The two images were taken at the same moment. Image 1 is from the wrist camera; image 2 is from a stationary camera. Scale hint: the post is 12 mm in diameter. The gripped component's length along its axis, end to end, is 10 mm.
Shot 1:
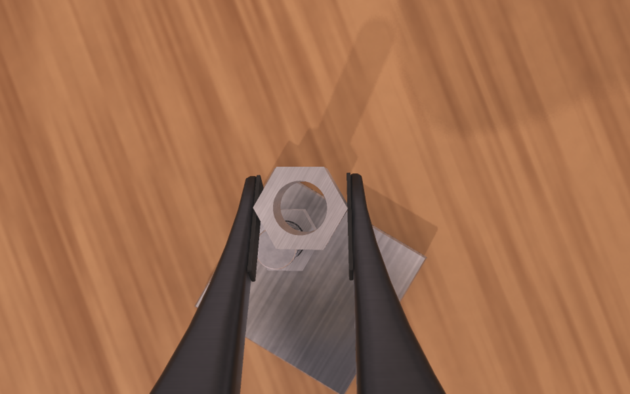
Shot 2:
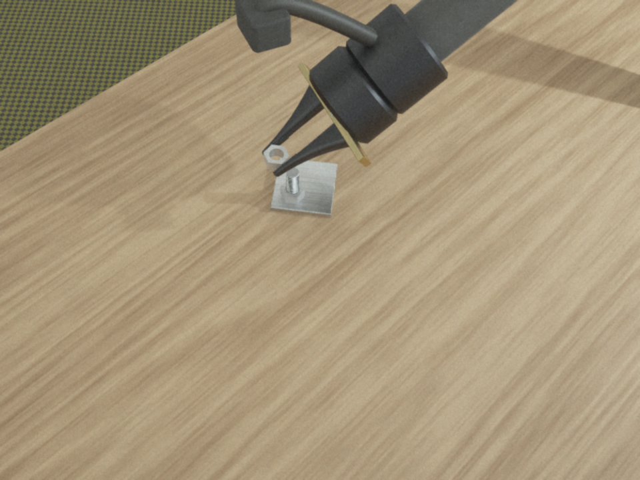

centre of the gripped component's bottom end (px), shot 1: (305, 206)
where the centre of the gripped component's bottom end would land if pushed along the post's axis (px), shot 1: (308, 205)
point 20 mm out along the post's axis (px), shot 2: (293, 157)
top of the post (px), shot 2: (292, 172)
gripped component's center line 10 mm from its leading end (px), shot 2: (276, 154)
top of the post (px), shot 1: (275, 248)

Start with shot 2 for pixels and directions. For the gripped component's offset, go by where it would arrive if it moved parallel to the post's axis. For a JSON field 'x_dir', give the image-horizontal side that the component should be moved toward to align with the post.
right

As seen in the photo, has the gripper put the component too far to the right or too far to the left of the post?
It has put it too far to the left.
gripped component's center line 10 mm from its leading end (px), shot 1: (299, 208)

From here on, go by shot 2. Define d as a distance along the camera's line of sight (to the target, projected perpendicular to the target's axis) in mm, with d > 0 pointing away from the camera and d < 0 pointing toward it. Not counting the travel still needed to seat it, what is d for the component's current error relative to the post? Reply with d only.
3.8

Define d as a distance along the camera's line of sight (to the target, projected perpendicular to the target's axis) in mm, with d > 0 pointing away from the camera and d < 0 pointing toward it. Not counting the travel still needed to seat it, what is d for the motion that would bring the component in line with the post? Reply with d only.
-3.8
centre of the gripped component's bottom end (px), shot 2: (276, 161)

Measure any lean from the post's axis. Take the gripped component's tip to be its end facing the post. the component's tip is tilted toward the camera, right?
no

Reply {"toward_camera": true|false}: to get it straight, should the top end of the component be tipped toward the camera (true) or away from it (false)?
{"toward_camera": false}
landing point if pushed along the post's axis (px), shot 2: (276, 168)
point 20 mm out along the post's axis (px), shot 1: (263, 258)
